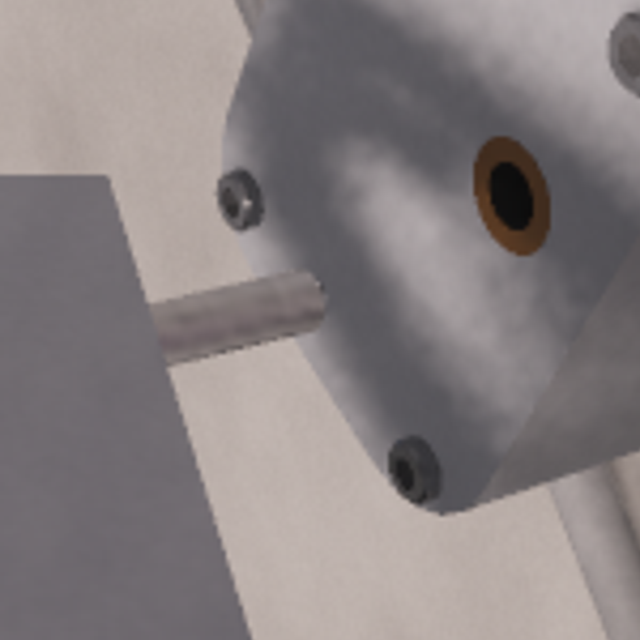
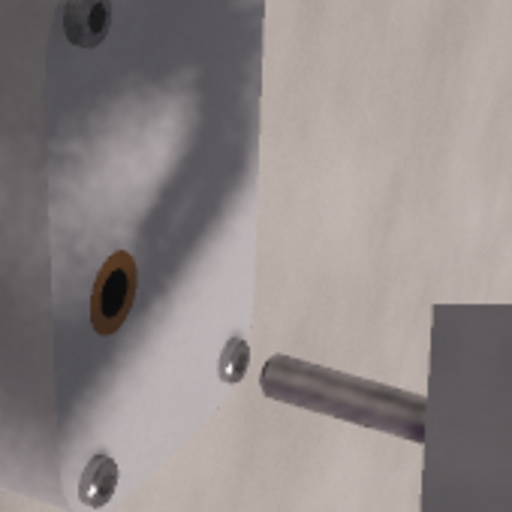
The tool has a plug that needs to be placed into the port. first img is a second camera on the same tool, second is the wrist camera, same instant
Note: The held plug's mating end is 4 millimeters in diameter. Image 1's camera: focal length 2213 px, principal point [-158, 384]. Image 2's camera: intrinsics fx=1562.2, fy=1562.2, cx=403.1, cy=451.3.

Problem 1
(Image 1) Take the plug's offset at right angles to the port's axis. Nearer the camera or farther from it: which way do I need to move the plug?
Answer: Farther from it.

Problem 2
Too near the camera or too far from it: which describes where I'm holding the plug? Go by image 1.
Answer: Too near the camera.

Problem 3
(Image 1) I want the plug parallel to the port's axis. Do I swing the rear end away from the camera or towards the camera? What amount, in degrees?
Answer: 0°
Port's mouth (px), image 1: [511, 196]
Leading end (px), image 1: [314, 298]
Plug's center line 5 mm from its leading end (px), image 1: [243, 315]
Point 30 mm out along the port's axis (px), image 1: [105, 317]
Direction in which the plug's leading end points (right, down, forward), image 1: [0.93, -0.22, 0.29]
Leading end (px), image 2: [266, 373]
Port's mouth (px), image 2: [113, 293]
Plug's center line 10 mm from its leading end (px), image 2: [373, 405]
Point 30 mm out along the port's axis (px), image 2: [416, 379]
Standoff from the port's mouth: 17.5 mm
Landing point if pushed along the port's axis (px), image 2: [91, 322]
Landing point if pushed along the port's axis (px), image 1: [549, 226]

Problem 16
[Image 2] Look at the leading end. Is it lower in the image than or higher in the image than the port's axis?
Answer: Lower

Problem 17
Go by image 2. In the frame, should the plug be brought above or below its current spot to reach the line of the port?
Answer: Above

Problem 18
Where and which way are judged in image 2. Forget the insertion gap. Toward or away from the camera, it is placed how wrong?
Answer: Too much toward the camera

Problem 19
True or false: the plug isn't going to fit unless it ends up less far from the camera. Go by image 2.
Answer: False
